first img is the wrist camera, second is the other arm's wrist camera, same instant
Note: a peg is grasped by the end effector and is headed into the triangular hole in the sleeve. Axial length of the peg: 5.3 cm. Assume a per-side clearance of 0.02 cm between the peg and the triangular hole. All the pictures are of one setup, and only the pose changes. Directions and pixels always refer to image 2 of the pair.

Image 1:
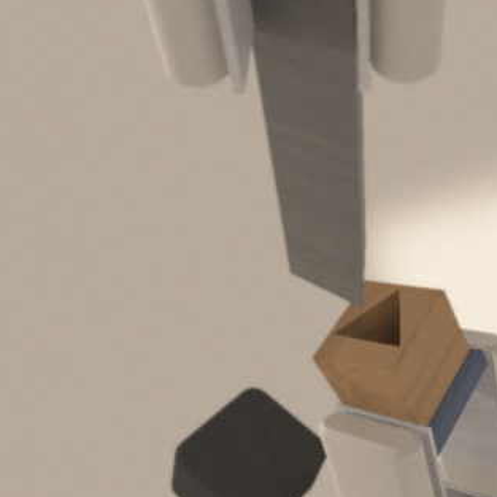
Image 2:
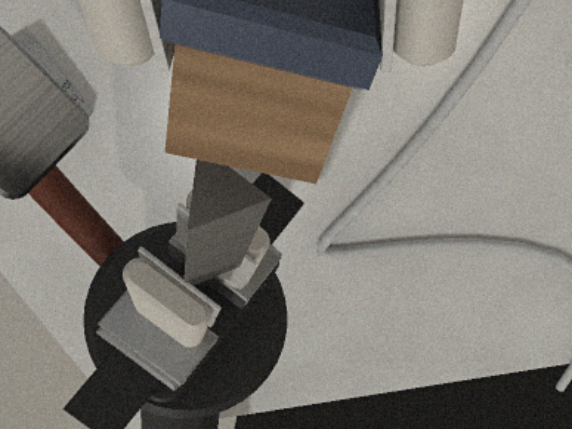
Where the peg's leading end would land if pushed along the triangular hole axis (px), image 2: (233, 122)

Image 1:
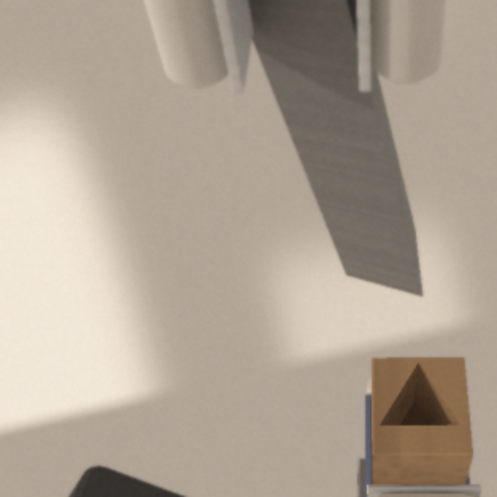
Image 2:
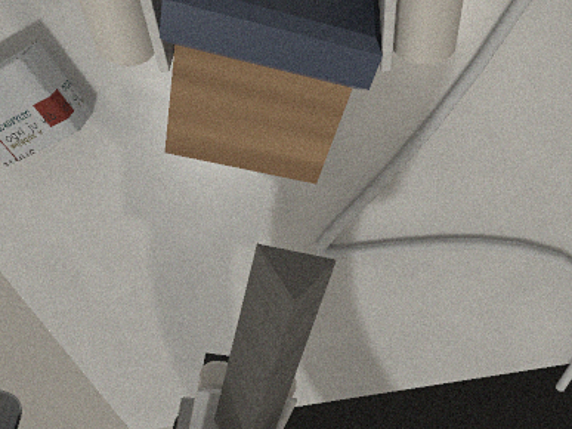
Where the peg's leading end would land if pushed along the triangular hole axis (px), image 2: (335, 169)

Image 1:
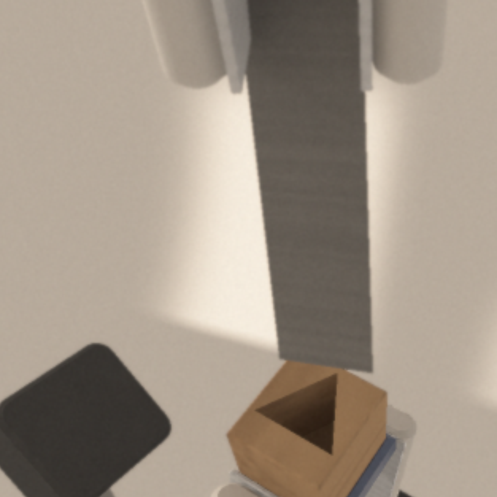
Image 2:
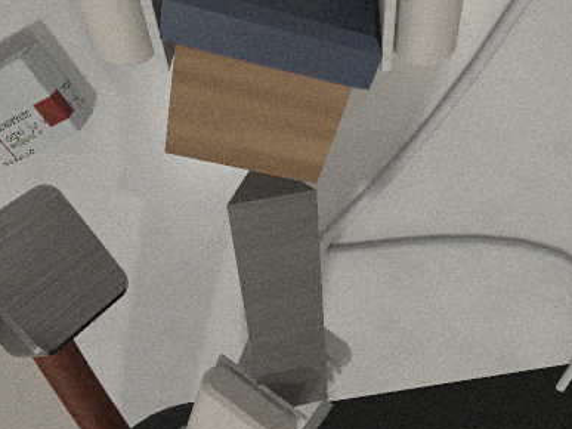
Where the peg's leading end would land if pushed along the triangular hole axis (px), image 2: (284, 122)
